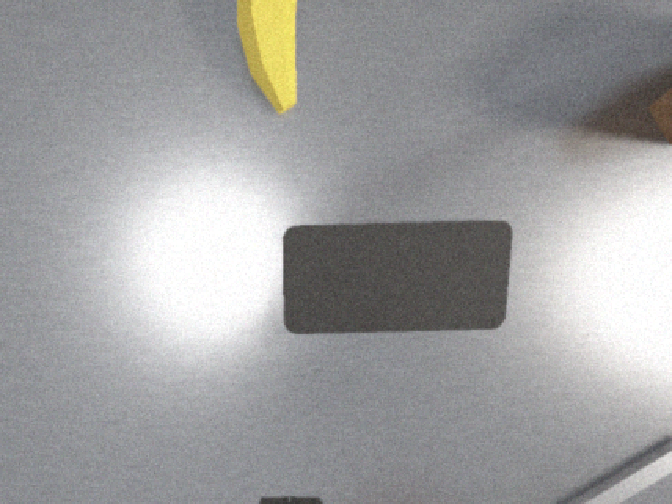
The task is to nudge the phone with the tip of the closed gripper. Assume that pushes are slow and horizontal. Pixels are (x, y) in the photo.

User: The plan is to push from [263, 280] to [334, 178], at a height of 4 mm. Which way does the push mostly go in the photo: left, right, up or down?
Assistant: up

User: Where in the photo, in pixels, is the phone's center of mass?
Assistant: [394, 278]

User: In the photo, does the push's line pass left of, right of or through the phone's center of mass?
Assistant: Left of it

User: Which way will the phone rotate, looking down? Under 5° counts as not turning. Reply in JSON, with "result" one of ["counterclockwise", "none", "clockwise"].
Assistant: {"result": "clockwise"}
